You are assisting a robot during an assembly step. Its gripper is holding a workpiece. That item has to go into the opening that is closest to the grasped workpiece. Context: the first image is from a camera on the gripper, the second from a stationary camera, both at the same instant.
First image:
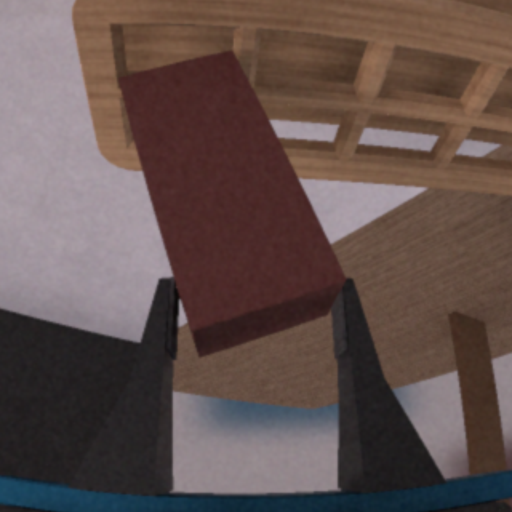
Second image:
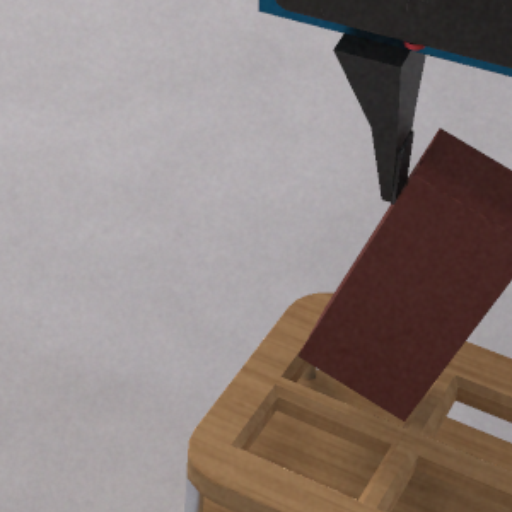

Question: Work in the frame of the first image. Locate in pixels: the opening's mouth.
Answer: x=176, y=59

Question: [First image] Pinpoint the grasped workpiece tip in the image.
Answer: x=178, y=89

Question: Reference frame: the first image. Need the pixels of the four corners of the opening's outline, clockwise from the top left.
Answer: x=117, y=28, x=235, y=32, x=230, y=88, x=123, y=85

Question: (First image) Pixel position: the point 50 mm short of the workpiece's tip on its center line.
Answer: x=233, y=231

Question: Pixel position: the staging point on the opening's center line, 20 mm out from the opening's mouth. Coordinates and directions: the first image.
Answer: x=170, y=105

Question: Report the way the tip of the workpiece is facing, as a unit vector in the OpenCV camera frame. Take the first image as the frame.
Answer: [-0.32, -0.84, 0.44]

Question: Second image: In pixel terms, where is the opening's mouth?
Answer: x=362, y=373

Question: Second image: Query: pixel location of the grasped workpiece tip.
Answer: x=363, y=363

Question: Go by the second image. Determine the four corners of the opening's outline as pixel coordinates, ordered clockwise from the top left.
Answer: x=324, y=328, x=433, y=371, x=403, y=421, x=290, y=374

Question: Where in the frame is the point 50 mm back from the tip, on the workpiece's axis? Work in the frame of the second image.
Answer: x=443, y=248

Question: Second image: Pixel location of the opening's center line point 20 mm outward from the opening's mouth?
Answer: x=370, y=319

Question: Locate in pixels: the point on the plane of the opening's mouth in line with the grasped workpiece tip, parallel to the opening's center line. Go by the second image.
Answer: x=360, y=385

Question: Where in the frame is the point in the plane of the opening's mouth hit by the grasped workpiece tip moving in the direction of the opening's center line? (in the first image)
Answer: x=181, y=71

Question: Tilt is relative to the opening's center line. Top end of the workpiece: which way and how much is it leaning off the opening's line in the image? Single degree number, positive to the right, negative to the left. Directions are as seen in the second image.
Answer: 18°

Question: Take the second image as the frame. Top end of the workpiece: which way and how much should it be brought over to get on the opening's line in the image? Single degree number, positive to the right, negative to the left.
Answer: -18°

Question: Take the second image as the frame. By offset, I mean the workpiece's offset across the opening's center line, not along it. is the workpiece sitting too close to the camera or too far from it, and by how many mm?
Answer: too close to the camera, 5.0 mm

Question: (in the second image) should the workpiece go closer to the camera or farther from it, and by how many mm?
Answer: farther from the camera, 5.0 mm

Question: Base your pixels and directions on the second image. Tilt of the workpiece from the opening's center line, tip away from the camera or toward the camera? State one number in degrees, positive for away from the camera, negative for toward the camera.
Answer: 6

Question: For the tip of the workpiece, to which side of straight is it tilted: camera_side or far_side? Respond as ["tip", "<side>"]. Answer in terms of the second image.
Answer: ["tip", "far_side"]

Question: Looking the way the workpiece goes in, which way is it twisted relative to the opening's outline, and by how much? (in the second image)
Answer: Counterclockwise, 5°

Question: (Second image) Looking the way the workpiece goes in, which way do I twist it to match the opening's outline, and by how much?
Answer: Clockwise, 5°

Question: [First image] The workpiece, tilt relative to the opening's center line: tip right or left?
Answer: Left

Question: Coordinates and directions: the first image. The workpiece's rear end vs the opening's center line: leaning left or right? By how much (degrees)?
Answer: Right, 19 degrees
